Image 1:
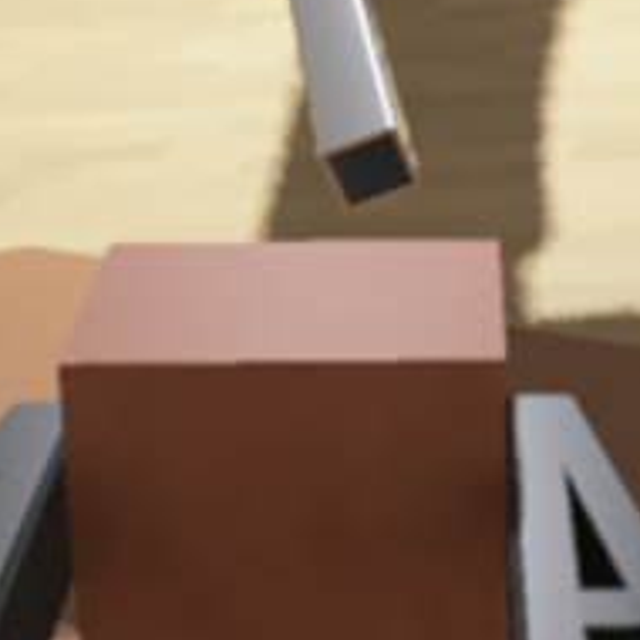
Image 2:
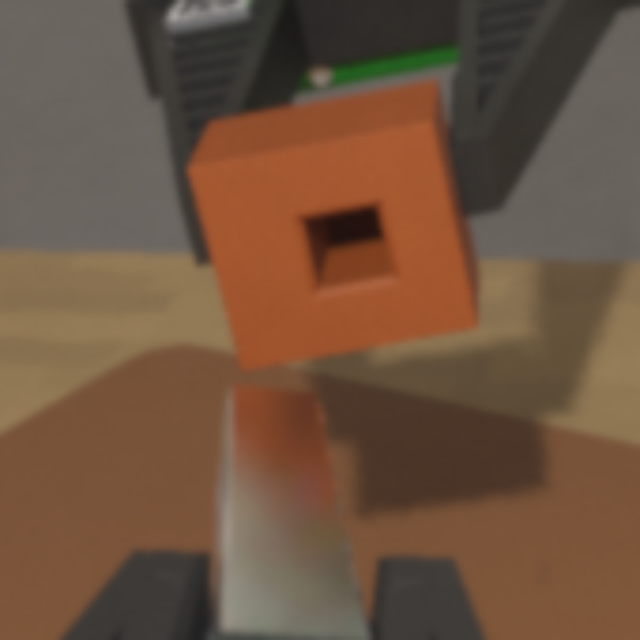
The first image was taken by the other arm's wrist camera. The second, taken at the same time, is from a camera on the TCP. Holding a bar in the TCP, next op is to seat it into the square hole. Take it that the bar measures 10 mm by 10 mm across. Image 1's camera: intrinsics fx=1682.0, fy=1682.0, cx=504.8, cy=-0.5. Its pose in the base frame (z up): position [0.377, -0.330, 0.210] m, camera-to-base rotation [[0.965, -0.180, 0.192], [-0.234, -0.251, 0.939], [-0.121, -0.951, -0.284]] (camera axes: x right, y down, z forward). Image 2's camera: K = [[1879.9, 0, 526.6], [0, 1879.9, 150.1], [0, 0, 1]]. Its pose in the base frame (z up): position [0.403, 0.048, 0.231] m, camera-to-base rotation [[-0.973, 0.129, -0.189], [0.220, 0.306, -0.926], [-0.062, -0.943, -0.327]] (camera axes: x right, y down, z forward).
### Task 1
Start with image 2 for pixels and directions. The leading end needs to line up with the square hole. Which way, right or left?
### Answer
Right

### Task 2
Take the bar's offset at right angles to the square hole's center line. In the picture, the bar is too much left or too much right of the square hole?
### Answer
Too much left

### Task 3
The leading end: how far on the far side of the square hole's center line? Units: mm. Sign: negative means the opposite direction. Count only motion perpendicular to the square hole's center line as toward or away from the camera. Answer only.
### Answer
2.0

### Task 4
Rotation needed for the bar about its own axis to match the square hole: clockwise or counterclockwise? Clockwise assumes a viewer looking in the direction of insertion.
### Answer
Counterclockwise

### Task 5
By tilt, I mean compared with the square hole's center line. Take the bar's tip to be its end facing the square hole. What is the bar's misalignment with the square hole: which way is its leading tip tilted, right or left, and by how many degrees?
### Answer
Left, 3.8 degrees

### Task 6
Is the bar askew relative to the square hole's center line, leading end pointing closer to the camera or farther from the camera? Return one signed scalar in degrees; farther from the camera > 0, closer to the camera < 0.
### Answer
17.0

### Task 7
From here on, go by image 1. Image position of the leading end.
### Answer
[370, 170]

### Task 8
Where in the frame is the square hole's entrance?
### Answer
[291, 399]

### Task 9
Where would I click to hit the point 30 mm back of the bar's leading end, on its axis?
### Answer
[338, 39]

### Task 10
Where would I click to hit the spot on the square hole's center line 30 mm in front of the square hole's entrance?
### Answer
[316, 253]

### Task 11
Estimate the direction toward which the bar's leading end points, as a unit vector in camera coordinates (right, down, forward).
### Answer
[0.21, 0.51, -0.84]

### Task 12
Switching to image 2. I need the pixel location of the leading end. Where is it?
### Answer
[268, 433]

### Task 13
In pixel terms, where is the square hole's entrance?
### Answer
[347, 250]

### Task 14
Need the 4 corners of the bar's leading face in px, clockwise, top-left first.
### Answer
[228, 383], [319, 392], [308, 482], [217, 473]

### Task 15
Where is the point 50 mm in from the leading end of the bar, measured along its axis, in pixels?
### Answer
[276, 549]

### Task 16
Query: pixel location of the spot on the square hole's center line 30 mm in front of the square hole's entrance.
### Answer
[328, 340]

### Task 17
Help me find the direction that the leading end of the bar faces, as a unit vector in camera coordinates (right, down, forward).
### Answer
[-0.15, -0.05, 0.99]

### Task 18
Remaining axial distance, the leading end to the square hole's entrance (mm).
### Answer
52.9 mm

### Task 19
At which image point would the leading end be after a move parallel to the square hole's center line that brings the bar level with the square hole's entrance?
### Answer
[313, 256]

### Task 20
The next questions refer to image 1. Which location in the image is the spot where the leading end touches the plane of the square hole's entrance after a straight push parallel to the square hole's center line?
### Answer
[344, 398]

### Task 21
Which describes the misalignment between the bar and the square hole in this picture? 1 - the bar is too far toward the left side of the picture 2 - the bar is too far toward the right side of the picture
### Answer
2

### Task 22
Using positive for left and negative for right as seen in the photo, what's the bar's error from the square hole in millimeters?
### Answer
-4.7 mm
